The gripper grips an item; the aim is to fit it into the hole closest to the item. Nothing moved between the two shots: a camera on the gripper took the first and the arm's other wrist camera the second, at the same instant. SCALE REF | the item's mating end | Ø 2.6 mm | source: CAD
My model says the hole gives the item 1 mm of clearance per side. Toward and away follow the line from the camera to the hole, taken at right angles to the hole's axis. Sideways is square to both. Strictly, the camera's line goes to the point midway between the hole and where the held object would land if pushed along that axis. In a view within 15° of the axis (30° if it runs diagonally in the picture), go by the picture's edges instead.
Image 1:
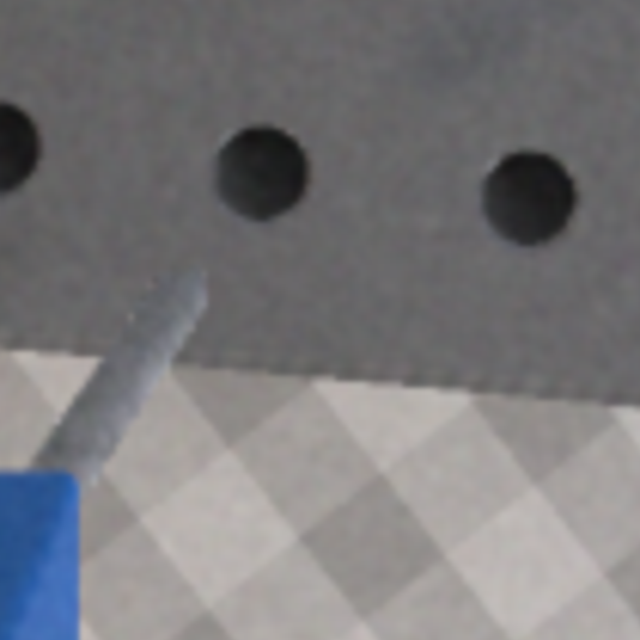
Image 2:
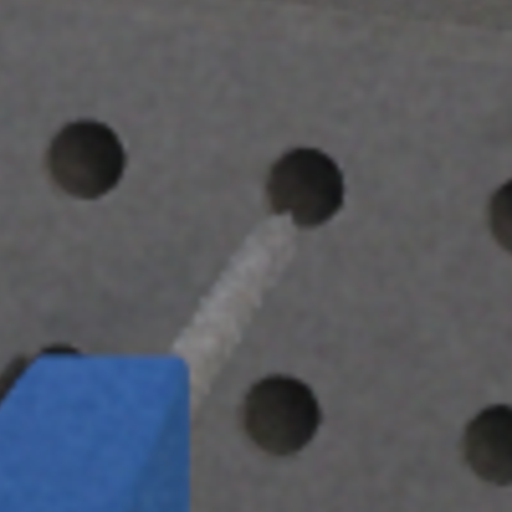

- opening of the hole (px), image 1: [259, 175]
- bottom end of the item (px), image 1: [197, 268]
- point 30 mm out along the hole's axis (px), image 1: [152, 409]
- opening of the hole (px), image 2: [304, 189]
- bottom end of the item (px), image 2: [288, 216]
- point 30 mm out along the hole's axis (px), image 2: [144, 376]
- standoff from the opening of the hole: 9.3 mm
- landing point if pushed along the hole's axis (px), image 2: [330, 166]
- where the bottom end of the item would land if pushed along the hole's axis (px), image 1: [228, 203]

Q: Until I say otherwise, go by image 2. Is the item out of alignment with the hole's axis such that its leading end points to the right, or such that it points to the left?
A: left

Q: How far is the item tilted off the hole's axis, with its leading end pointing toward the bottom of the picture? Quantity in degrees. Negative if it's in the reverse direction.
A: -1

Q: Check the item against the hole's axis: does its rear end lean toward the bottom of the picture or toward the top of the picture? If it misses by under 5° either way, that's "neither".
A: neither

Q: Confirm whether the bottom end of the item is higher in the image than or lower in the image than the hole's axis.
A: higher

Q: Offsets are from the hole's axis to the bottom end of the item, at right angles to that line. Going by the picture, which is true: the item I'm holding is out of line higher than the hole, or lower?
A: higher

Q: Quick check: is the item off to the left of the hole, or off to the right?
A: It's off to the right.

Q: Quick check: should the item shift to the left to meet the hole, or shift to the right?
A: It should shift to the left.
